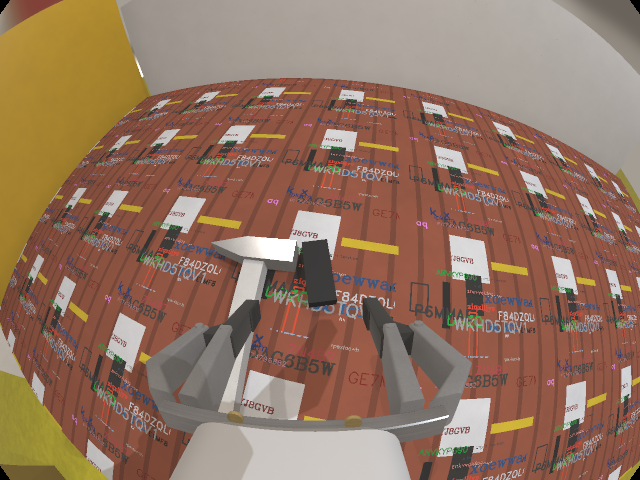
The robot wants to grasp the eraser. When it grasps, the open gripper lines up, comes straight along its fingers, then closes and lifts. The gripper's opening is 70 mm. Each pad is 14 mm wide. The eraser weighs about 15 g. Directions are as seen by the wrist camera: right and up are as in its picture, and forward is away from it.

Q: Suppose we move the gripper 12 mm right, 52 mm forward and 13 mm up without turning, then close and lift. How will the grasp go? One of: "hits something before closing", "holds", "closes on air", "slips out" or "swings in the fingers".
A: holds

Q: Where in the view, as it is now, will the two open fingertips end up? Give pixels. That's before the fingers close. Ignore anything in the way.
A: [286, 279] and [365, 276]
